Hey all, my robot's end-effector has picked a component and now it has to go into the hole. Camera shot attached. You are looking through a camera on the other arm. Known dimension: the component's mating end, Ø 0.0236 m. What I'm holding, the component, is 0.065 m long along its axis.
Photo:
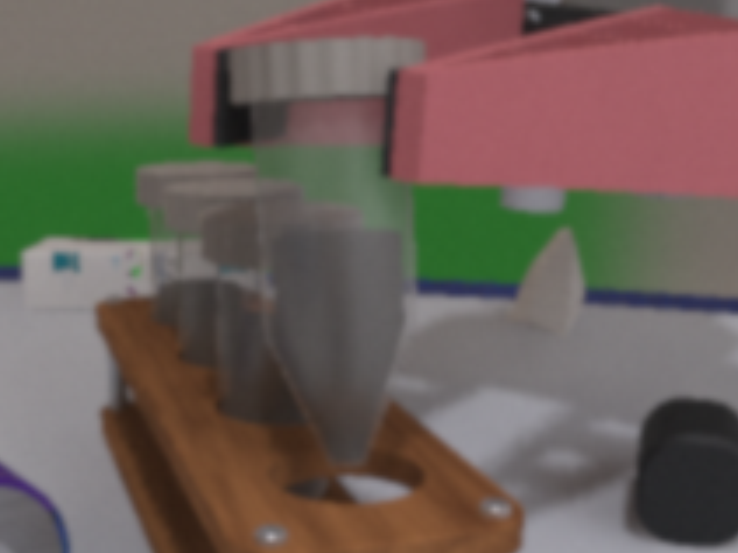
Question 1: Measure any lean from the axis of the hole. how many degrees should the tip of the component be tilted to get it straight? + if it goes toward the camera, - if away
-4°
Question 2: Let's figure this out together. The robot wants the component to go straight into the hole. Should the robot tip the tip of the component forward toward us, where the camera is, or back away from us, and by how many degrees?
Back away from us, 4 degrees.
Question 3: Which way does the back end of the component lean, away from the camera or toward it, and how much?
Away from the camera, 4 degrees.
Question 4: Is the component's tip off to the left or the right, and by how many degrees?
The right, 3°
